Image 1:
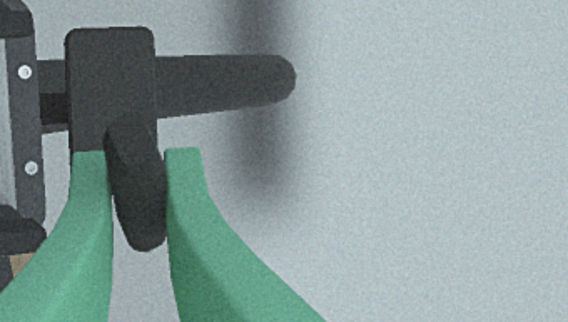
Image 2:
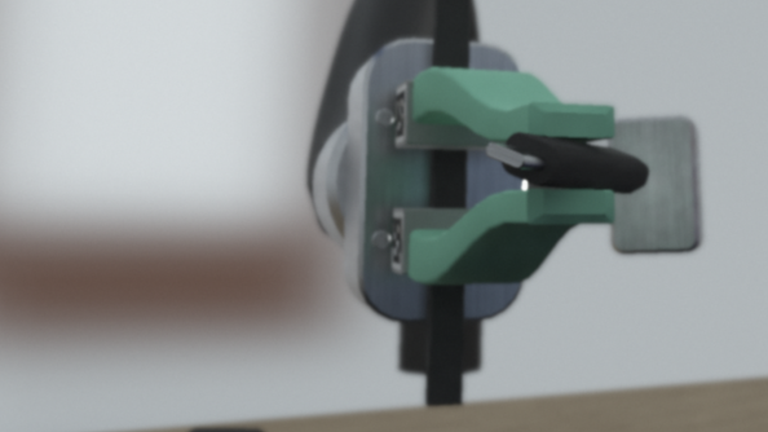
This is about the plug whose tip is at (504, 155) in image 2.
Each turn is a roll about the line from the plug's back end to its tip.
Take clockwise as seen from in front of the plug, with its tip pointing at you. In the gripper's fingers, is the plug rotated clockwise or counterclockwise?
Clockwise
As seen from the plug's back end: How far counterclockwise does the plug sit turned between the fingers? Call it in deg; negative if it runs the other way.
19
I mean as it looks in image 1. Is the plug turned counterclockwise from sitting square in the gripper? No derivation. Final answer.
Yes
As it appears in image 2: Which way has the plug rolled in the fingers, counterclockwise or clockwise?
Clockwise
